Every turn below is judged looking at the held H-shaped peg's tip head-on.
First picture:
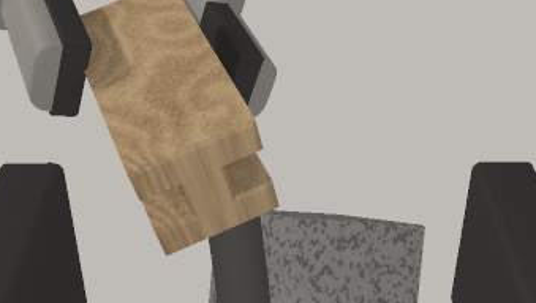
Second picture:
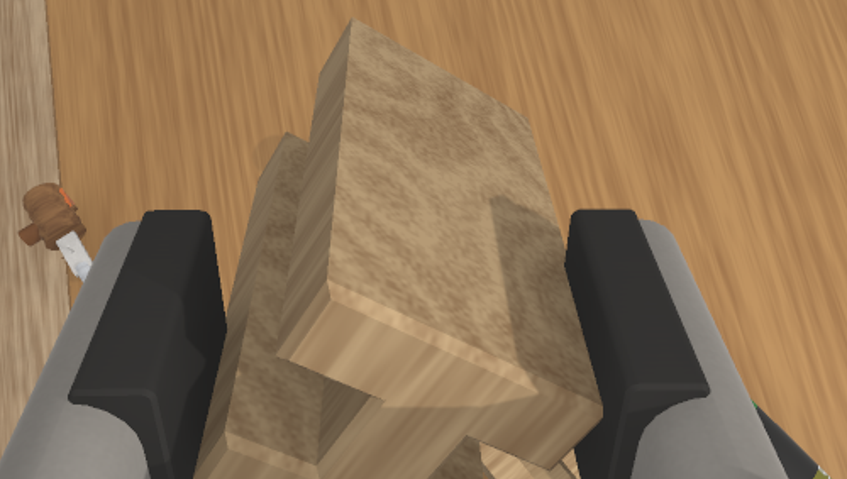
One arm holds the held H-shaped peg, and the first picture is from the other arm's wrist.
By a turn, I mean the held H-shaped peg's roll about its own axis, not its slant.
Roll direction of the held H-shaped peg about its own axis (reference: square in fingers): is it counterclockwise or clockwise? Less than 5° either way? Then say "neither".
counterclockwise
